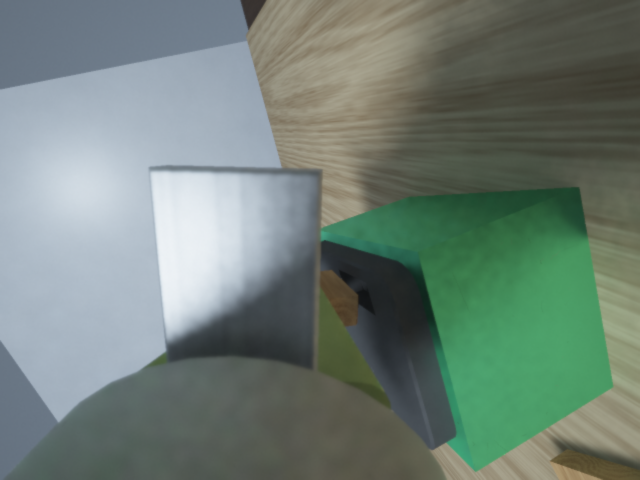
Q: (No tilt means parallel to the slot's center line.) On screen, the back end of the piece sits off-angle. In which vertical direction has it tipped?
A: Up
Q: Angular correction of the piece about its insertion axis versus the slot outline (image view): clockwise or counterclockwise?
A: counterclockwise
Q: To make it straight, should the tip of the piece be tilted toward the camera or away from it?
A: The tip should be tilted 7° toward the camera.
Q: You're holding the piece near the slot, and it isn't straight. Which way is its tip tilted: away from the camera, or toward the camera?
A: away
